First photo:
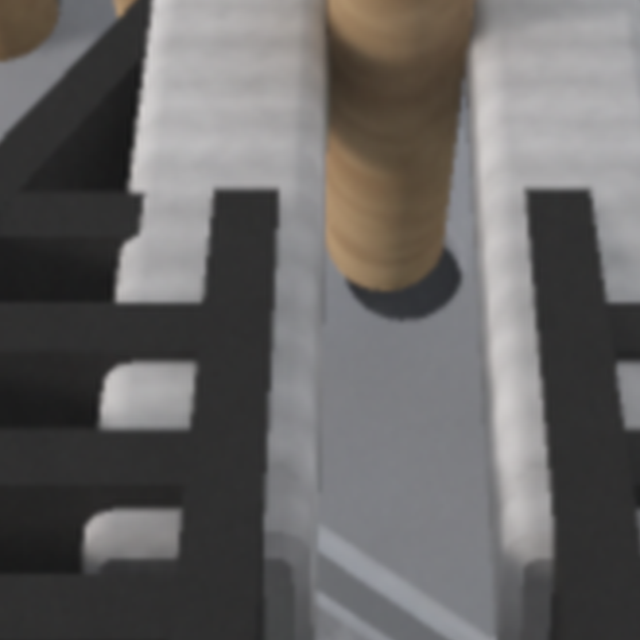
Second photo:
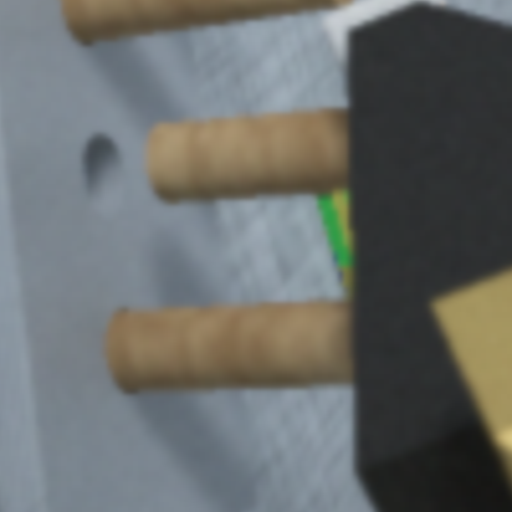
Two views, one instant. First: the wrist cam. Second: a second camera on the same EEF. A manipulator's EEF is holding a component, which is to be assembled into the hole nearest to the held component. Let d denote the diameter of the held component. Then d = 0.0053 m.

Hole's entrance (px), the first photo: (403, 261)
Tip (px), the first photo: (385, 232)
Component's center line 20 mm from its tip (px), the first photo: (397, 42)
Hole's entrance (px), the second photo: (104, 175)
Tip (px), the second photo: (165, 163)
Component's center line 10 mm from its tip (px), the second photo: (300, 152)
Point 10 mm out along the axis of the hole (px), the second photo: (232, 162)
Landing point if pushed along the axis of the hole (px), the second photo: (95, 170)
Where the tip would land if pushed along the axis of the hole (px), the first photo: (384, 275)

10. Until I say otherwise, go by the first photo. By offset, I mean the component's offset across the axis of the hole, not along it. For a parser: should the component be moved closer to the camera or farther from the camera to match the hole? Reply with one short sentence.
It should be moved farther from the camera.

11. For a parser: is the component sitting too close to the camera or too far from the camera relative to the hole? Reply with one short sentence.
It is too close to the camera.

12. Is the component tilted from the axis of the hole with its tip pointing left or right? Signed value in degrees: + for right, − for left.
-1

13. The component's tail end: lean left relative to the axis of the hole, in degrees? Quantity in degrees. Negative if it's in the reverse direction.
-1

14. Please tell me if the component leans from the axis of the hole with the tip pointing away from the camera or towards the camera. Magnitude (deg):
0 degrees
